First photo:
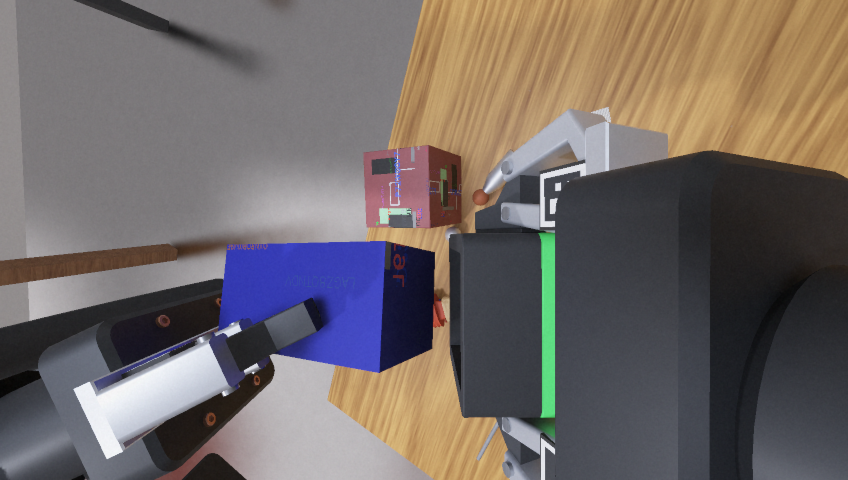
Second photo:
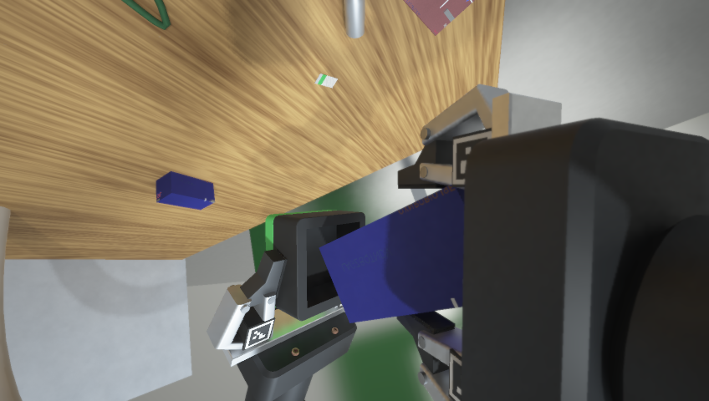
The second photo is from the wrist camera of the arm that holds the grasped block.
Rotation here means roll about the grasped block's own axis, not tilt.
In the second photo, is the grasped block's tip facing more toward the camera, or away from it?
away

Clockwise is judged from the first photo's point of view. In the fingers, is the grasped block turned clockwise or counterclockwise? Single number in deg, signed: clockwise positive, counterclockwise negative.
8

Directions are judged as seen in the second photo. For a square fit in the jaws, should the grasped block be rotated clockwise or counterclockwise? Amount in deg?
8 degrees clockwise
